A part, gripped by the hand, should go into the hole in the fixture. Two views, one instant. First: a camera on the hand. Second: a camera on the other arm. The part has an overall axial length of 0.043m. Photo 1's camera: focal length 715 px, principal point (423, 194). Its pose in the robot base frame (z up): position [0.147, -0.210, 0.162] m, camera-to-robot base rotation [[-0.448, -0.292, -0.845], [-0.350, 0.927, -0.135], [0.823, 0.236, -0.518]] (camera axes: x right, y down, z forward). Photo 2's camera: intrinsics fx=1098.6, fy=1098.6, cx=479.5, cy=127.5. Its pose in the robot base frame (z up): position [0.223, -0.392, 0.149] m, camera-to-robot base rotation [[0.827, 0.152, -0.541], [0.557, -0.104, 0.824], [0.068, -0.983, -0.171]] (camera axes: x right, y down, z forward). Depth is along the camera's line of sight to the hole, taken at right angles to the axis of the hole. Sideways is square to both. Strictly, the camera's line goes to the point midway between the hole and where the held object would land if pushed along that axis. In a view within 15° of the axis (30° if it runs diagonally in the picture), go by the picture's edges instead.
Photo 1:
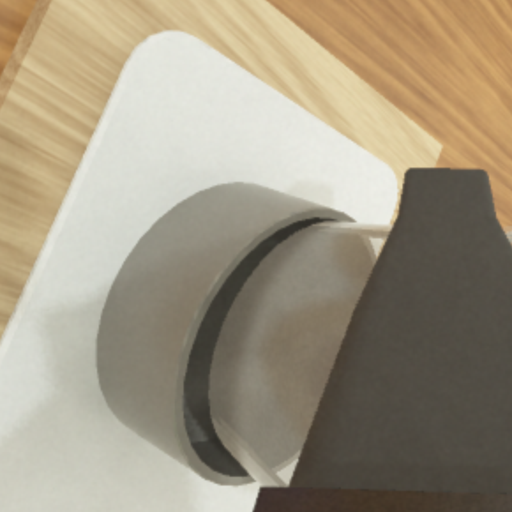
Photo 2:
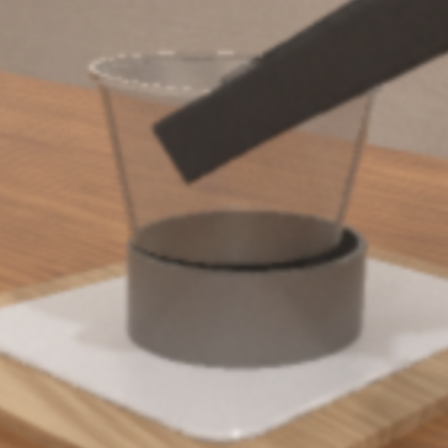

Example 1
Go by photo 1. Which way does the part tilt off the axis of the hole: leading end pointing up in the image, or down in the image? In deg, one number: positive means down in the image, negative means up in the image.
0.0
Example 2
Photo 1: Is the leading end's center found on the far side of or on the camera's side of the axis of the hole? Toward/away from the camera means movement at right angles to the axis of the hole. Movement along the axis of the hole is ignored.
Far side
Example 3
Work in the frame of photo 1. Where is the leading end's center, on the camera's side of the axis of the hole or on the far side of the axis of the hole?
Far side
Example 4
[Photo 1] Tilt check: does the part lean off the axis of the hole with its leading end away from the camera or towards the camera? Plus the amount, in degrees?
0.0°
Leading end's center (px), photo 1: (307, 340)
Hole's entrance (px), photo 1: (293, 346)
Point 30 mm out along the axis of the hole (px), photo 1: (406, 399)
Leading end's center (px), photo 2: (237, 233)
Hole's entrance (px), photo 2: (250, 238)
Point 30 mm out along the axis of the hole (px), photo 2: (253, 126)
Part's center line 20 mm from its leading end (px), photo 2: (239, 159)
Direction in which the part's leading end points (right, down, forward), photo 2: [-0.07, 0.98, 0.17]
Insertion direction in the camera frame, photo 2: [-0.07, 0.98, 0.17]
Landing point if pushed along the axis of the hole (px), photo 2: (237, 237)
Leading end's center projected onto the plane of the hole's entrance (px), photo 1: (304, 339)
